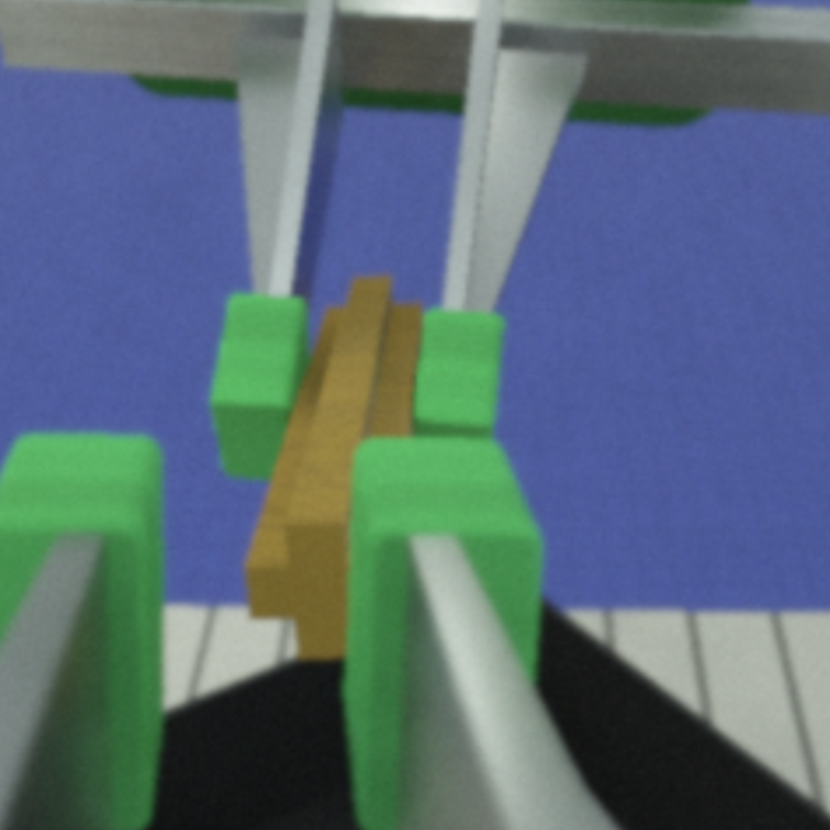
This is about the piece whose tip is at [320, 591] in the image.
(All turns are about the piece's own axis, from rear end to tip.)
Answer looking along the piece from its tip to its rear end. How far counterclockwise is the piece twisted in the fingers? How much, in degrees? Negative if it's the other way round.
7.6
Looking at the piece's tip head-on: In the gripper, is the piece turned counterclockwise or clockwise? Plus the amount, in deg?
counterclockwise, 7.6°
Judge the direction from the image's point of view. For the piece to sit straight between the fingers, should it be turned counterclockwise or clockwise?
clockwise
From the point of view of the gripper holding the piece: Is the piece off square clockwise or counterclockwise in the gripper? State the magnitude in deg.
clockwise, 7.6°
